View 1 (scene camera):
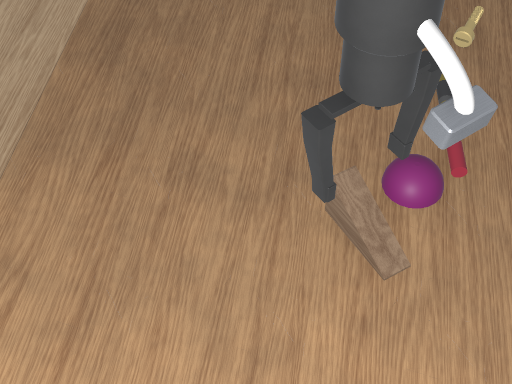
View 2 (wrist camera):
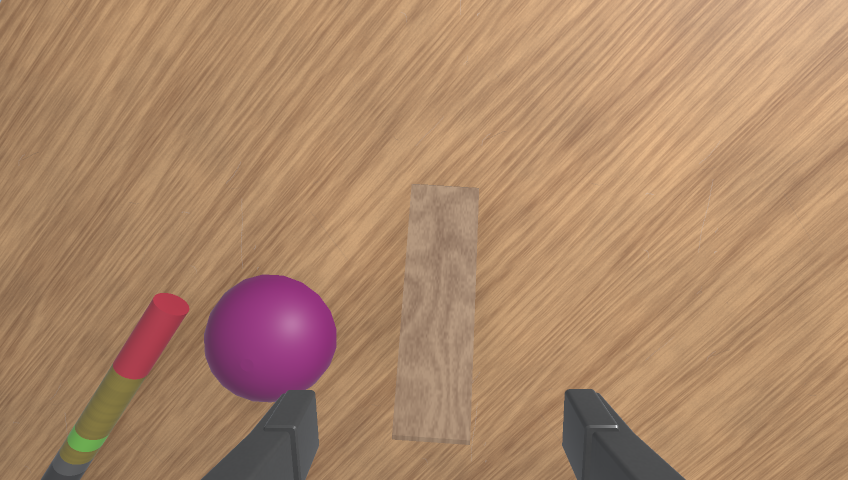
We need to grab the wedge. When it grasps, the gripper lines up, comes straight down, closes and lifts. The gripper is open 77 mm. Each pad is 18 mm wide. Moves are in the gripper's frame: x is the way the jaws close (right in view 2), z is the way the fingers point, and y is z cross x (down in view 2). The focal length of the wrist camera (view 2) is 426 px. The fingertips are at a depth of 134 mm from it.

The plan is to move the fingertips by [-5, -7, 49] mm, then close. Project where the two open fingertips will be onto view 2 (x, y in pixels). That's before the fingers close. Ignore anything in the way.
[334, 334] and [516, 333]

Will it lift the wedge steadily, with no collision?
Yes
